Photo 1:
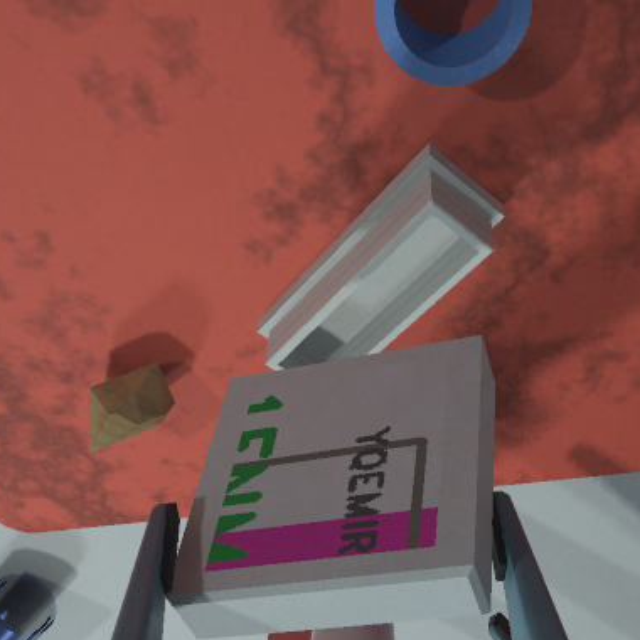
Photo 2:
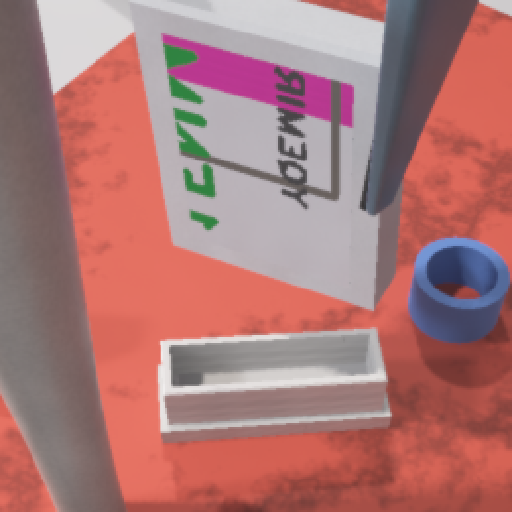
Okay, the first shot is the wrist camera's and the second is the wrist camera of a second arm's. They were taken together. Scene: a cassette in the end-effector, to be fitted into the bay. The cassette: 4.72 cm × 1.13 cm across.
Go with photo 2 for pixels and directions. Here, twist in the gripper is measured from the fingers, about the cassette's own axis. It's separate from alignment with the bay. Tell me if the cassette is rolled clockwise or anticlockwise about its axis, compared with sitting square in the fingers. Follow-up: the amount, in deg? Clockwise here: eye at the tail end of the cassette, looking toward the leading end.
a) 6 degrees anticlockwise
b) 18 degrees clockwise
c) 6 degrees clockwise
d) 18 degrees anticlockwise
d
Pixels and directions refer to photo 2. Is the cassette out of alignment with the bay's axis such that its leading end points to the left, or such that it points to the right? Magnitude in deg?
right, 3 degrees
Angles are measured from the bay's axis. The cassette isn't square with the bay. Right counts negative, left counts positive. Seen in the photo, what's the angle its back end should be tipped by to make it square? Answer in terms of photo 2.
-3°
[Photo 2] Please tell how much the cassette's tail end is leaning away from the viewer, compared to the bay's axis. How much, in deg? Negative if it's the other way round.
3
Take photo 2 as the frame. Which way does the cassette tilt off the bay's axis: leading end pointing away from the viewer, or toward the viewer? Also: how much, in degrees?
toward, 3 degrees
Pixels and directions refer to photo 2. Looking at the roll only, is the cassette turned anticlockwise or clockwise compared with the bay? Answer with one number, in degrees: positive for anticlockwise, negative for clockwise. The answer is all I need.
-33
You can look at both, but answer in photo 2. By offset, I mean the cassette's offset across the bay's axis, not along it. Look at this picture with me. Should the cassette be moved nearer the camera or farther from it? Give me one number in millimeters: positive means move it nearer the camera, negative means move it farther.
+4.5 mm
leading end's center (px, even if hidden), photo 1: (361, 377)
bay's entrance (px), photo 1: (373, 311)
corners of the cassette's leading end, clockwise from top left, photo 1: (239, 378), (477, 336), (487, 375), (257, 413)
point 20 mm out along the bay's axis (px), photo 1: (371, 376)
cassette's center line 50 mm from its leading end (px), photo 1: (324, 600)
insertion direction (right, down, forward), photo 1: [0.03, -0.74, 0.67]
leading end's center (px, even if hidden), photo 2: (282, 264)
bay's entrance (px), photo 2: (273, 359)
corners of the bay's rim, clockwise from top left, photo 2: (169, 345), (370, 333), (378, 374), (171, 387)
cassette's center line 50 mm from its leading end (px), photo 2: (269, 21)
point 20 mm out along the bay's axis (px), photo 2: (274, 298)
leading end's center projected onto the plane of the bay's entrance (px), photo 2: (281, 345)
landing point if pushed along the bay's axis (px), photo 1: (363, 293)
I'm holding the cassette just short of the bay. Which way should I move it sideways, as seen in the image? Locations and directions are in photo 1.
Right.
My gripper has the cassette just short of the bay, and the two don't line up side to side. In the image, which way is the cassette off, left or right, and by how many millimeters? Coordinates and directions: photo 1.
Left, 2.0 mm
